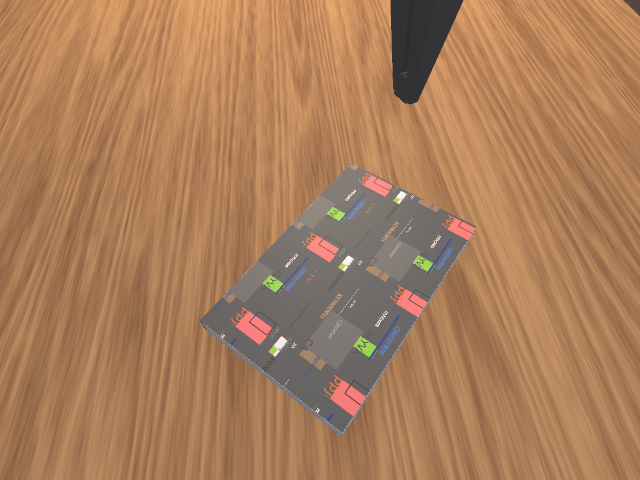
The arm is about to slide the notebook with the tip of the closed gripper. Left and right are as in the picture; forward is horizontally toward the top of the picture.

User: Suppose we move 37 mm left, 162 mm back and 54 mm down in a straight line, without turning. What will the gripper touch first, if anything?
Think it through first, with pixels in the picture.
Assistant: Path of the gripper's tip: [404, 96] to [354, 380]
Height above the table: 39 mm to -15 mm
After 90 mm, a finger hits the notebook at [387, 226].
Answer: The notebook
